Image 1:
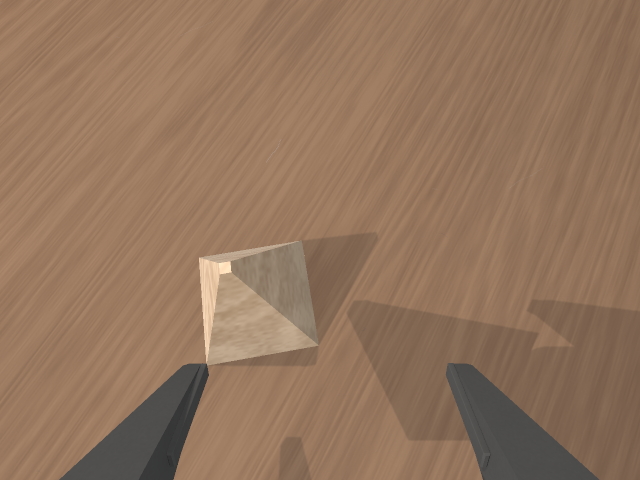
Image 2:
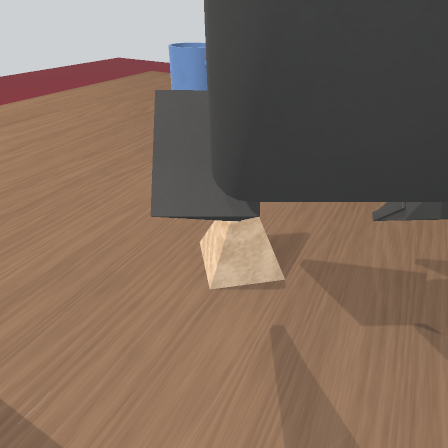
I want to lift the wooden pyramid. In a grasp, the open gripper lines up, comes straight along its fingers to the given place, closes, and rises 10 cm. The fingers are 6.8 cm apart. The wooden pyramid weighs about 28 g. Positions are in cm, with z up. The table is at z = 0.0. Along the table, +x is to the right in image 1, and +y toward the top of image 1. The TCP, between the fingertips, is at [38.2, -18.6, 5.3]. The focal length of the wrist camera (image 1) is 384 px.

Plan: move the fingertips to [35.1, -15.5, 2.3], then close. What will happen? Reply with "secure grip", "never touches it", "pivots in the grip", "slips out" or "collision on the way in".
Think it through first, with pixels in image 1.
Open fingertips: [159, 284] and [334, 284]
Their height above the table: 2.3 cm
Way in: clear.
The fingers overlap it by 1.9 cm from their tips.
Width at the pads: 3.0 cm
Once gripped, the pads press on it about 25° from head-on.
Weight: about 28 g
Center of mass: [250, 293]
The pads can hold that.
Answer: secure grip

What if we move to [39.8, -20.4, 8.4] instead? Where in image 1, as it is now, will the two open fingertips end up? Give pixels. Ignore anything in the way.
[235, 460] and [585, 461]

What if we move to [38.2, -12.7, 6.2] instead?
[217, 170] and [434, 168]

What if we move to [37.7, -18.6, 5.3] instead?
[193, 368] and [431, 368]

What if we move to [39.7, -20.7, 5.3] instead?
[256, 448] and [510, 449]

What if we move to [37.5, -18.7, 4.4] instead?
[194, 370] and [415, 370]

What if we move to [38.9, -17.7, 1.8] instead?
[256, 343] and [435, 342]
